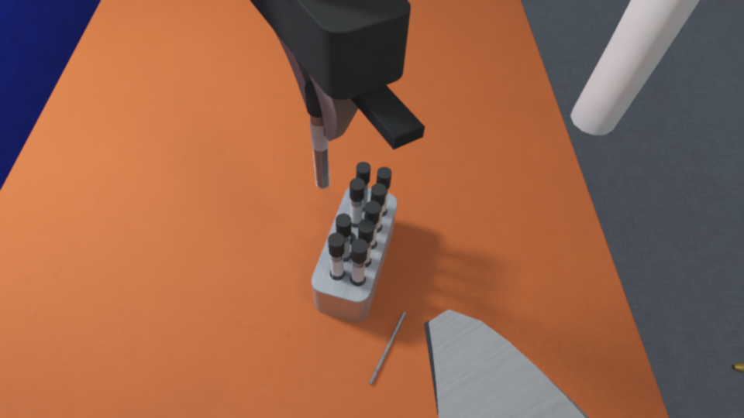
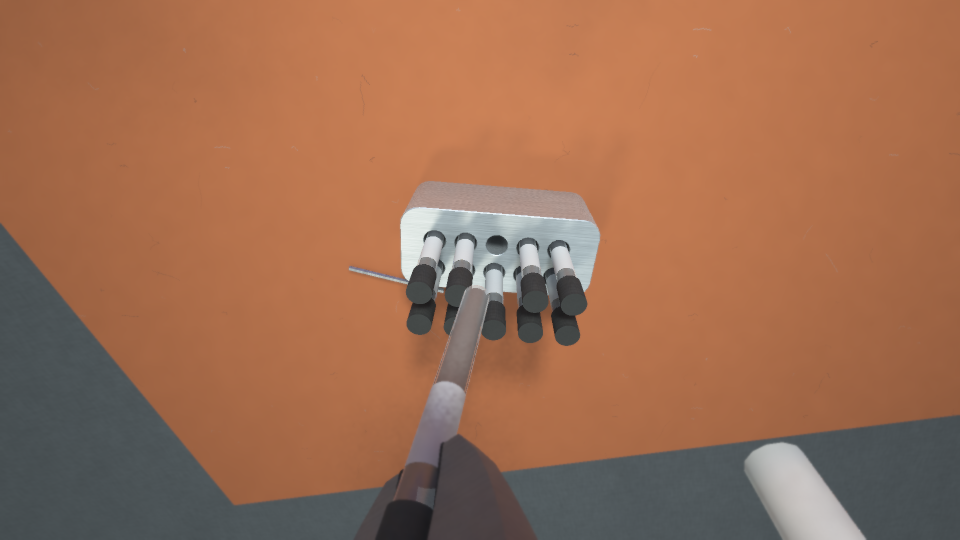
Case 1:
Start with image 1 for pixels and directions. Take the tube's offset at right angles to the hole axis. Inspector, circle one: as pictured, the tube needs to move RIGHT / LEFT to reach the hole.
Right
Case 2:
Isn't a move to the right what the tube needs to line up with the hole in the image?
Yes
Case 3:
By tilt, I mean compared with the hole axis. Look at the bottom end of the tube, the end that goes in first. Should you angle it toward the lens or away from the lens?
toward
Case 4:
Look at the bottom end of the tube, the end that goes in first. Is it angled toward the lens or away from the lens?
away
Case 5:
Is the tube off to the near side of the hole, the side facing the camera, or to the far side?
near
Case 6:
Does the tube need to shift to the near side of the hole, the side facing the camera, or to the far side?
far
